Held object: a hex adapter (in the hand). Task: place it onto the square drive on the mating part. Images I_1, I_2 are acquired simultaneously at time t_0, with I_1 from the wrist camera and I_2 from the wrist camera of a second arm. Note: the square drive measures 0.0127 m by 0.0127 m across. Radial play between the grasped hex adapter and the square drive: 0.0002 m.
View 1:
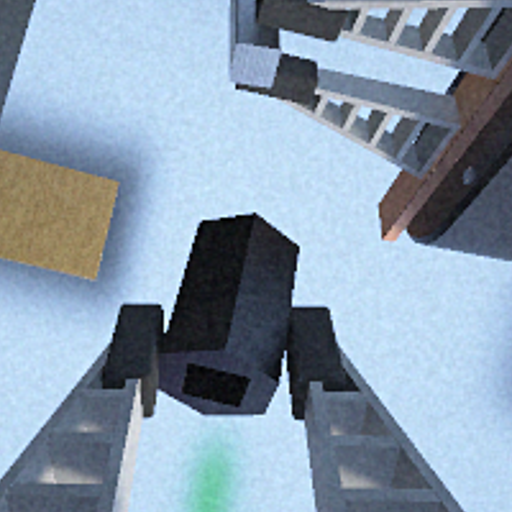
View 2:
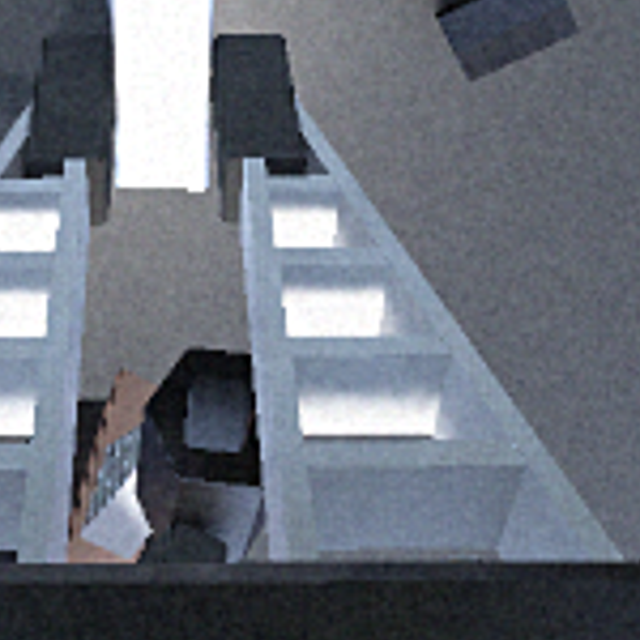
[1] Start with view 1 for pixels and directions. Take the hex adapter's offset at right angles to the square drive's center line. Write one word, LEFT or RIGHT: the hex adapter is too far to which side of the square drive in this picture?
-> LEFT
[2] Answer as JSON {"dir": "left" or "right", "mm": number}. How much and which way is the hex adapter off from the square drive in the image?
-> {"dir": "left", "mm": 3.5}
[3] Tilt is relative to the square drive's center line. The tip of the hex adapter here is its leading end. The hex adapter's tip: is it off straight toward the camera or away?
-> Away, by 7°.
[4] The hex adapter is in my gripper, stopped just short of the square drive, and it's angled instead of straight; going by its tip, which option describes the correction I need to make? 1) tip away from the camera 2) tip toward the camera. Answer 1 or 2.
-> 2
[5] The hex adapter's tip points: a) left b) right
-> b
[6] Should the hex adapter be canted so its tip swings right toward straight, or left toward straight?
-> Left
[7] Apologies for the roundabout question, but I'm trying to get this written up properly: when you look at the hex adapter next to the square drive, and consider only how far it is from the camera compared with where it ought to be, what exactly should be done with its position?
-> Move it closer to the camera
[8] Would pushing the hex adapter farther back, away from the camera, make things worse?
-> Yes
